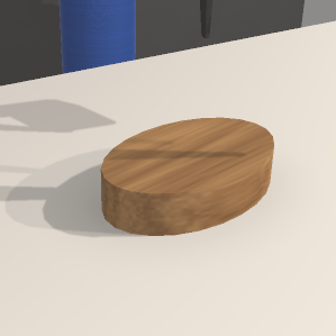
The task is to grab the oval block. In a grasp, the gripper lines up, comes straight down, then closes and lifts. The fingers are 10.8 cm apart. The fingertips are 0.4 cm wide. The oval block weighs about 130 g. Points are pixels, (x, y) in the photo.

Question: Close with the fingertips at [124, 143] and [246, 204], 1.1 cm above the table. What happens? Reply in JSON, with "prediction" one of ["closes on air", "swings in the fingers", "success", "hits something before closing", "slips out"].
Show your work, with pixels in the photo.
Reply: Way in: clear.
The fingers overlap it by 1.6 cm from their tips.
Width at the pads: 8.1 cm
Once gripped, the pads press on it head-on.
Weight: about 130 g
Center of mass: [190, 171], 0.2 cm horizontally from the middle of where it's gripped
The pads can hold that.
Answer: {"prediction": "success"}
